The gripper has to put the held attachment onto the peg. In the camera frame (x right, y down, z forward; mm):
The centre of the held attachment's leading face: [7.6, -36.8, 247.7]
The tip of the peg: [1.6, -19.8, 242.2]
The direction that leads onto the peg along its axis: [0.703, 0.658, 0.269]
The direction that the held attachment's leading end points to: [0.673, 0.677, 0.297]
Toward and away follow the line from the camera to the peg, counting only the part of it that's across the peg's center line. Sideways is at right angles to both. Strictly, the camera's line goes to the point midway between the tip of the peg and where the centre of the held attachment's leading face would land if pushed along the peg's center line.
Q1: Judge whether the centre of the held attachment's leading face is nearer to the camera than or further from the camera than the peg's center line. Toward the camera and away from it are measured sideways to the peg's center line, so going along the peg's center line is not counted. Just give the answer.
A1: further
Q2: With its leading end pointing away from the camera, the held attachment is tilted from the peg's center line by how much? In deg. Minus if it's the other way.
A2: 1.5
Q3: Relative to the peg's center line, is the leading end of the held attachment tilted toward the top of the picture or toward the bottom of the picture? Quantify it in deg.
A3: down, 2.1°
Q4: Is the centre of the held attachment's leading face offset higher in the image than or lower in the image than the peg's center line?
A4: higher
